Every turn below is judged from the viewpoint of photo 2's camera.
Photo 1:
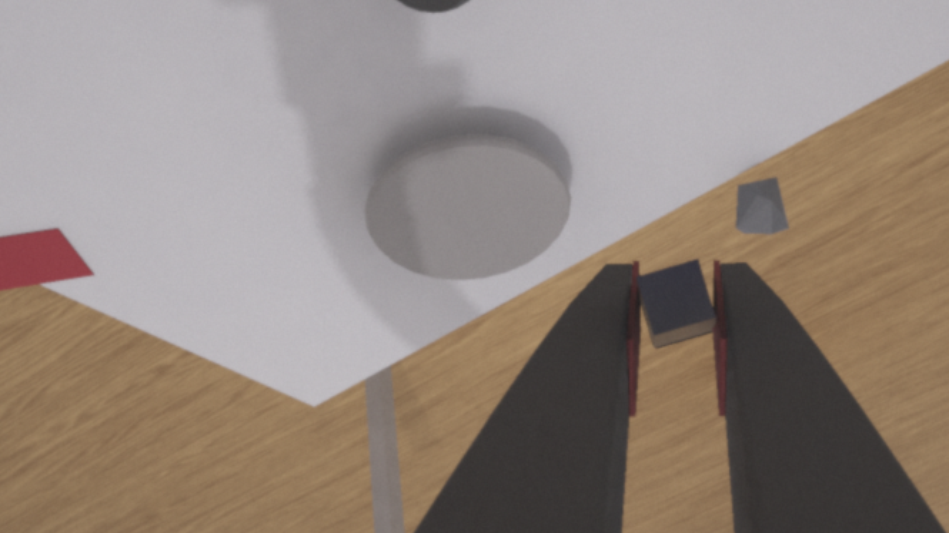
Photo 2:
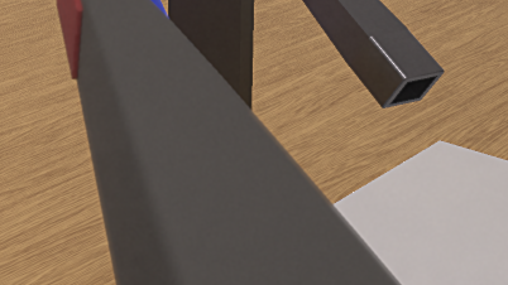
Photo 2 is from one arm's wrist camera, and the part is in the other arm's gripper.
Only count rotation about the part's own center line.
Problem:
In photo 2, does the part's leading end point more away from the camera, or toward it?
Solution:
toward

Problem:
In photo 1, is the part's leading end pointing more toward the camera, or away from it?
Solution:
away

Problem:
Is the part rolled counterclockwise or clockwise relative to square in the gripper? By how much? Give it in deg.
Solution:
clockwise, 16°
